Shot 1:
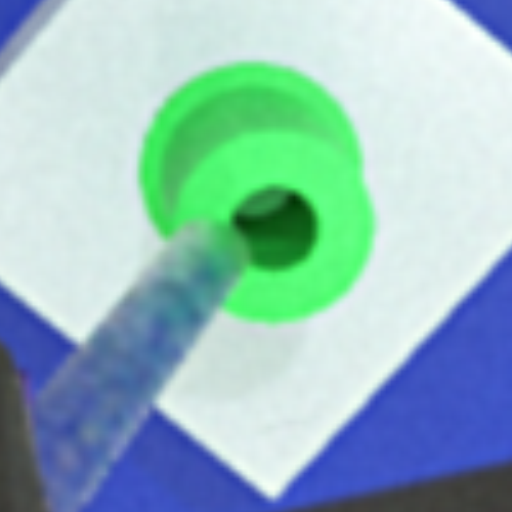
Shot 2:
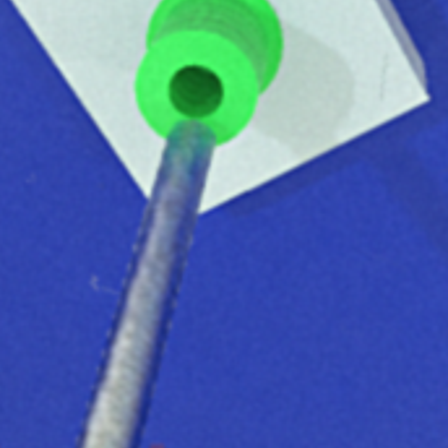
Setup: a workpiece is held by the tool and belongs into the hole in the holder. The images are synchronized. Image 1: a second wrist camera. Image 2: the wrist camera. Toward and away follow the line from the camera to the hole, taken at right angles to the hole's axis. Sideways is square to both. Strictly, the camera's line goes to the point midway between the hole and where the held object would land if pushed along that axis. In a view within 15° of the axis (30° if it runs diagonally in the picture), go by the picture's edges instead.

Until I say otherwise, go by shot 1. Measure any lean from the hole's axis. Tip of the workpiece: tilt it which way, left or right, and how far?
19° to the left

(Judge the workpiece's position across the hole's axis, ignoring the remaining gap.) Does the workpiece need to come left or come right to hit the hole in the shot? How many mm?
Right, 5.8 mm

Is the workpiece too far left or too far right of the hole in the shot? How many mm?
Left, 5.8 mm
